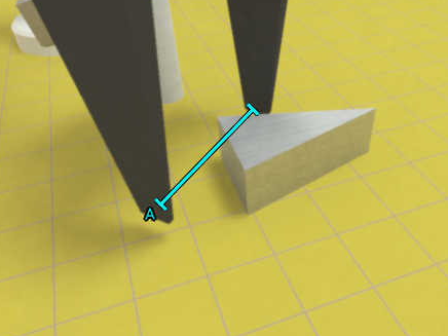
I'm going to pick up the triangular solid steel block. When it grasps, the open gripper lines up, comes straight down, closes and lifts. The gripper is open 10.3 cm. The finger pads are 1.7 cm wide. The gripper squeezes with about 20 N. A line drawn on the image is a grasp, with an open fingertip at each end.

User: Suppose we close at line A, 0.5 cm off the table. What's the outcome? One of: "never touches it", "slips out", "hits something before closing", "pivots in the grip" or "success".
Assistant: slips out
